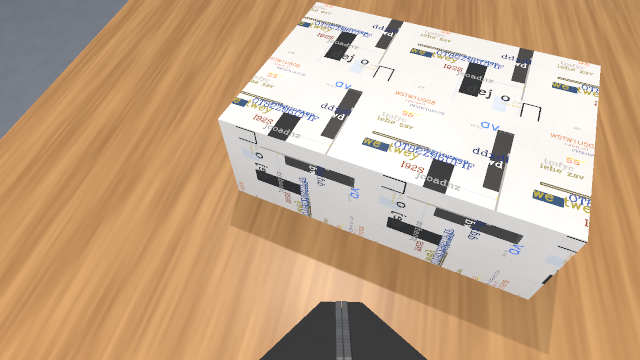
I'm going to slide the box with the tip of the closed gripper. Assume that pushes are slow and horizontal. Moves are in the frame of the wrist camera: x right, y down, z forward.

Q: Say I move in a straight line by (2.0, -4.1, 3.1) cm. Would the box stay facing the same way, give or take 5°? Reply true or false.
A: true
